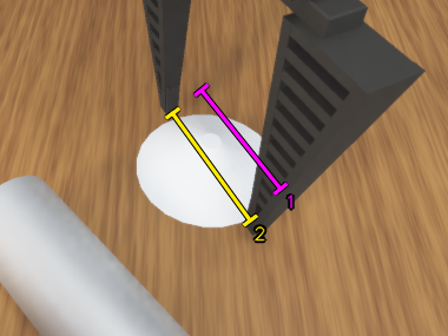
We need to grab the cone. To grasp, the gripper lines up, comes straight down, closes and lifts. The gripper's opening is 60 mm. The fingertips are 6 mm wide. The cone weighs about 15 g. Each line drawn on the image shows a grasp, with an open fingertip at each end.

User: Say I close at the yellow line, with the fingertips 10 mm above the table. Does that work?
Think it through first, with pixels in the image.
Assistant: Open fingertips: (172, 113) and (250, 220)
Way in: clear.
The fingers overlap it by 6 mm from their tips.
They meet a corner or a slope.
That's too steep for friction to hold.
Answer: No
